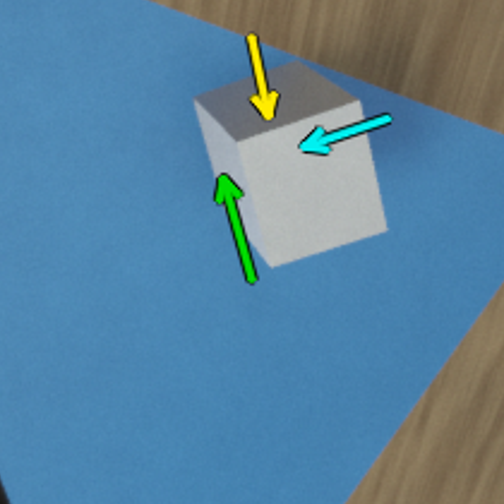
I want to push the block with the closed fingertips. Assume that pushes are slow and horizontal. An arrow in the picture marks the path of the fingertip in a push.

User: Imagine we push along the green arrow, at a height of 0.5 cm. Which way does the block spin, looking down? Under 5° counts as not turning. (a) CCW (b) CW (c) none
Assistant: b
